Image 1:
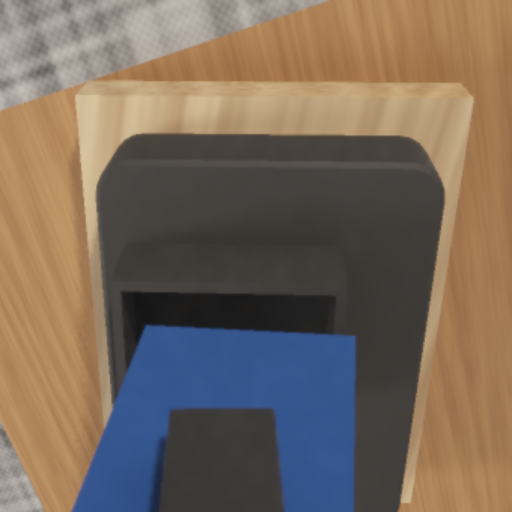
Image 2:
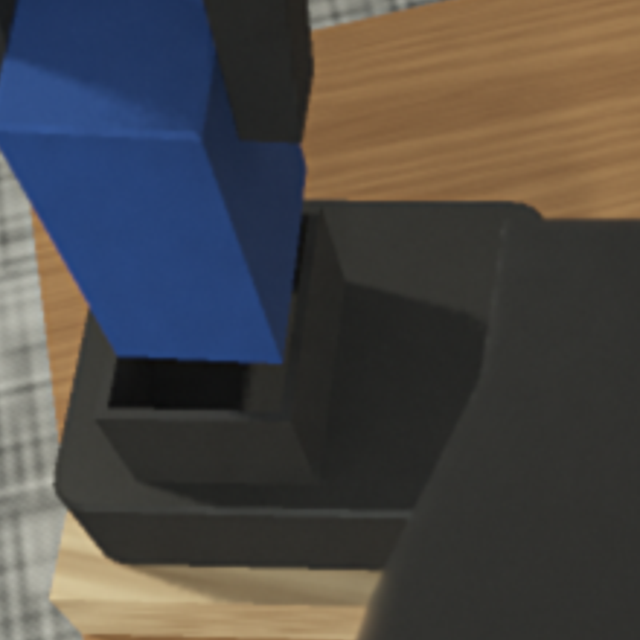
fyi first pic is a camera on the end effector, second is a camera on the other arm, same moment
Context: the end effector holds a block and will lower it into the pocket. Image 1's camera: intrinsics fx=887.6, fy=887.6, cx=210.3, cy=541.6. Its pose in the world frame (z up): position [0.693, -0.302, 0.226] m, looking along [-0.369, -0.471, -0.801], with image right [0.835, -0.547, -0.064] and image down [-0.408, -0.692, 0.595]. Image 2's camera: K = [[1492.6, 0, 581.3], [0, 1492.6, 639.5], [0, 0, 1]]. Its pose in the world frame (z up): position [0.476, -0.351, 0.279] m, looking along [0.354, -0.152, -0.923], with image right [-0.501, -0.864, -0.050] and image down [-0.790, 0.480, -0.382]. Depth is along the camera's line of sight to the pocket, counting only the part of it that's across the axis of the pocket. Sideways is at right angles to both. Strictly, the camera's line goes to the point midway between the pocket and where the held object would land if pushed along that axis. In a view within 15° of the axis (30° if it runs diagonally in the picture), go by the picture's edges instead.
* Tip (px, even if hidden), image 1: x=248, y=394
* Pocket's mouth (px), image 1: x=227, y=366
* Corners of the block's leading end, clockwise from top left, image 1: x=151, y=327, x=350, y=337, x=338, y=455, x=158, y=444
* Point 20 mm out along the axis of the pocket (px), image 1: x=221, y=415
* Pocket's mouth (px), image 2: x=210, y=309
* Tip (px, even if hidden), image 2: x=215, y=262
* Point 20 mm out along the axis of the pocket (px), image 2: x=175, y=236
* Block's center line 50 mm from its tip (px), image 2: x=135, y=60
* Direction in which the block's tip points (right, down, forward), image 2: [-0.01, 0.32, 0.95]
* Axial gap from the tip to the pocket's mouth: 7 mm
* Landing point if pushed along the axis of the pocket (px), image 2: x=226, y=287
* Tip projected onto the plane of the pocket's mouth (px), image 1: x=249, y=377

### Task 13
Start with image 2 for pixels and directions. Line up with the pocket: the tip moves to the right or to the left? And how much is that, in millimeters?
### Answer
Left, 4 mm

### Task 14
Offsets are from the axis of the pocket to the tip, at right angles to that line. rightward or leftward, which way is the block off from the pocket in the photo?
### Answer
rightward

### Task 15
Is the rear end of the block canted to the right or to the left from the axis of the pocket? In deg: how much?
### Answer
Right, 1°

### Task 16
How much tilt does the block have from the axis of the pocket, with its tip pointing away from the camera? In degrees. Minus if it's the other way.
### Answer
5

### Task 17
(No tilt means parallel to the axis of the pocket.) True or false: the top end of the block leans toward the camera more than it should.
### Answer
True

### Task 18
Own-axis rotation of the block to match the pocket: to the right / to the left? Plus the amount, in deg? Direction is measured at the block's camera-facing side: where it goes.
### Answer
0°

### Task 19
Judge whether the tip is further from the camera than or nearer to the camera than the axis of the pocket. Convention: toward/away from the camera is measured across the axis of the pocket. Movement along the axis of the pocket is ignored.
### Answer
Further

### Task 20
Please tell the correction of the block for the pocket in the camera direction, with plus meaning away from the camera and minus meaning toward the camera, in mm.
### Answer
-3 mm
